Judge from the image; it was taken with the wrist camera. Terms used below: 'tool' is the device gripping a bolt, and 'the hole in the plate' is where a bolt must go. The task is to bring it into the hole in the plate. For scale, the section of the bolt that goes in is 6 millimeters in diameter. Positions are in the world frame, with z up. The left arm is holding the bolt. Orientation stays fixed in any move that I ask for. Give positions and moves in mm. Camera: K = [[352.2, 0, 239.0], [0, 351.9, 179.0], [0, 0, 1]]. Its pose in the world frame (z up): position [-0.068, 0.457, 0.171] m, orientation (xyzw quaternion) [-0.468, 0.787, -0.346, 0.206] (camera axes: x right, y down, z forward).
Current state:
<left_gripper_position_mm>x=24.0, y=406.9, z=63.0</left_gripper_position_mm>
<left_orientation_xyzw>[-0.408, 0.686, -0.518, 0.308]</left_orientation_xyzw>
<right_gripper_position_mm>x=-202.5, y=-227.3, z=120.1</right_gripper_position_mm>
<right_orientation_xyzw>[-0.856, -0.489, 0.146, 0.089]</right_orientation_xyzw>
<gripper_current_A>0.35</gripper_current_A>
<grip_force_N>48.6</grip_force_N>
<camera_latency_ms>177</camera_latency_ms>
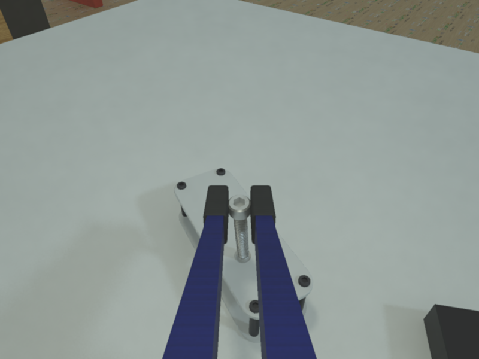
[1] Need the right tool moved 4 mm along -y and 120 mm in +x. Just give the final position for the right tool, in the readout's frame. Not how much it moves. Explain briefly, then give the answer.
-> Now at x=-202.5, y=-227.3, z=120.1
Move by x=120.0, y=-4.0, z=0.0
x: -202.5 + 120.0 = -82.5
y: -227.3 - 4.0 = -231.3
z: 120.1 + 0.0 = 120.1
=> x=-82.5, y=-231.3, z=120.1
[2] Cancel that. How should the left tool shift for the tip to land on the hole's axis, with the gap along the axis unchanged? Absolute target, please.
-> x=24.7, y=406.8, z=63.0
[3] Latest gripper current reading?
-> 0.35 A
